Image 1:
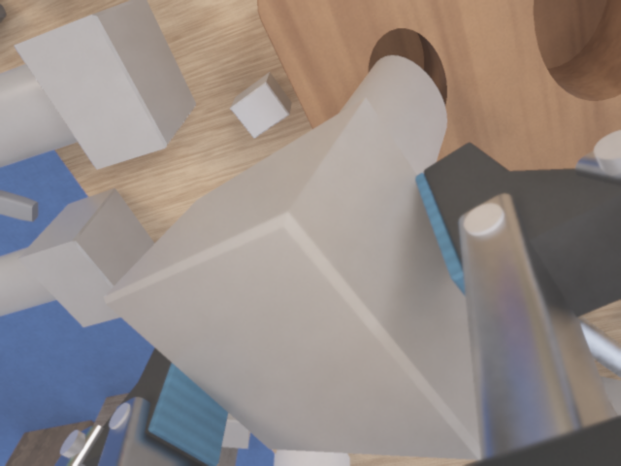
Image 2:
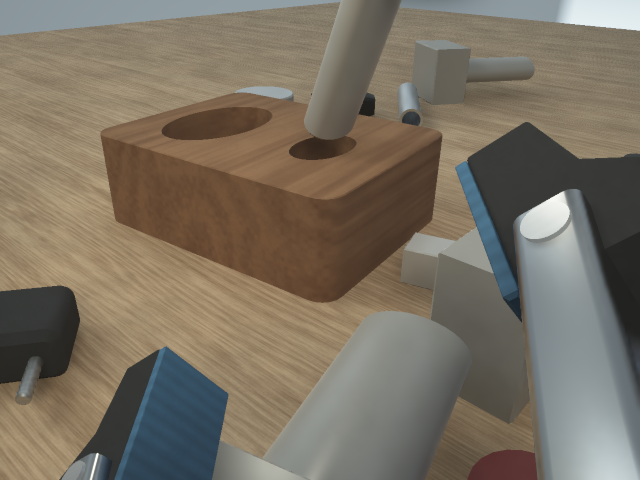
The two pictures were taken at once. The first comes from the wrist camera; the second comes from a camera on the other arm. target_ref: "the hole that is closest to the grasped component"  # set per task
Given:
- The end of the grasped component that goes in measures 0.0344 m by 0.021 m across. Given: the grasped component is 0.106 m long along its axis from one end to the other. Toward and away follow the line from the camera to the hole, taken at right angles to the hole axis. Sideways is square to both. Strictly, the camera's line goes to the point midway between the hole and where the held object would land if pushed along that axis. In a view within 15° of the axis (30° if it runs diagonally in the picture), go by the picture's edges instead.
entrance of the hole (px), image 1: (408, 86)
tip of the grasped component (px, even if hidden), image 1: (409, 102)
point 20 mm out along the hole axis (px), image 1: (418, 105)
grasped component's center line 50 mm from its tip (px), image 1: (368, 184)
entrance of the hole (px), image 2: (323, 146)
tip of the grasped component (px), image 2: (329, 123)
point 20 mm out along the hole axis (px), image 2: (324, 103)
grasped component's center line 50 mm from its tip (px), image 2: (366, 14)
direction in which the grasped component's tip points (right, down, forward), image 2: [-0.28, 0.71, 0.65]
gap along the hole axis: 11.0 mm
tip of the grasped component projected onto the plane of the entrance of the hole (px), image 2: (328, 146)
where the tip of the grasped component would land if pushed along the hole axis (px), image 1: (404, 92)

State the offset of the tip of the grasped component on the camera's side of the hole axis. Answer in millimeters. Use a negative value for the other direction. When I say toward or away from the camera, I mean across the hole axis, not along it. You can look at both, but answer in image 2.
-0.2

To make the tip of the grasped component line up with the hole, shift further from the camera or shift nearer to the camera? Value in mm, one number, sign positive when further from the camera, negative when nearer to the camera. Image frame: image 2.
-0.2

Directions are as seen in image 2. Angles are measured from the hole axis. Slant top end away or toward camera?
away

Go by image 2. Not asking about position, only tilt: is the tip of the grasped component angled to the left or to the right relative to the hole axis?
left

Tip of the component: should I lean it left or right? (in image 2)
Right.

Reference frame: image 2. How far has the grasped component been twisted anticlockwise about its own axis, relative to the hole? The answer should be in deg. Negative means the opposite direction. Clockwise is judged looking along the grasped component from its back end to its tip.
13

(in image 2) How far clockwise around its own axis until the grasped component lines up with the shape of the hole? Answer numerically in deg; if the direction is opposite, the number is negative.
13
